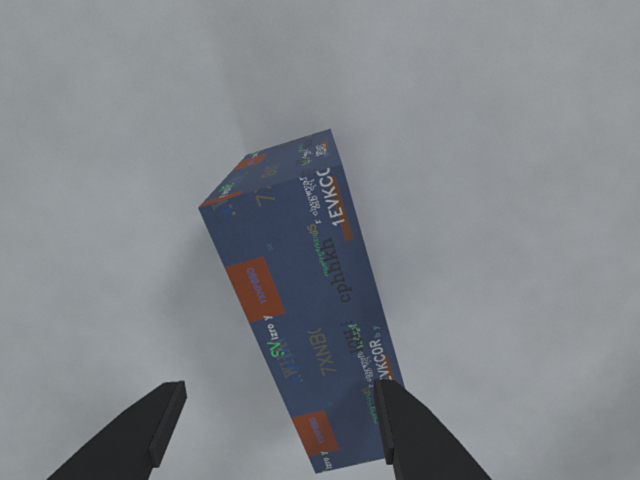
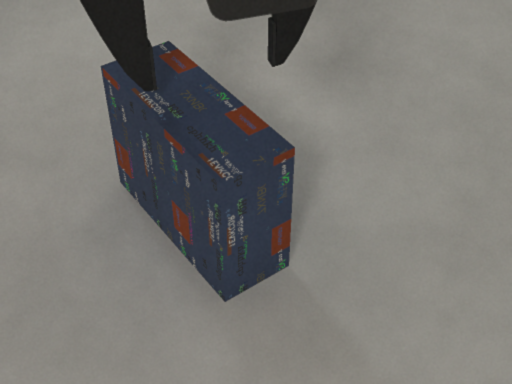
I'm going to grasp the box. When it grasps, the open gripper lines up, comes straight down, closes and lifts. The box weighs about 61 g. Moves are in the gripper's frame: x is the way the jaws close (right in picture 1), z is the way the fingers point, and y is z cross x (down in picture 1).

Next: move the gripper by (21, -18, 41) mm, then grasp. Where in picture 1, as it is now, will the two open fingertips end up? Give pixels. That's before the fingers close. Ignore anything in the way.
(275, 263) and (419, 262)

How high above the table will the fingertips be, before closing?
37 mm

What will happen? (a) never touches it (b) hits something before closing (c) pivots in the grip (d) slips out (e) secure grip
b

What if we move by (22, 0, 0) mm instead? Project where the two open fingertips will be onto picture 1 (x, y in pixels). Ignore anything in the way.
(267, 386) and (453, 384)

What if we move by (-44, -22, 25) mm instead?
(57, 274) and (223, 272)
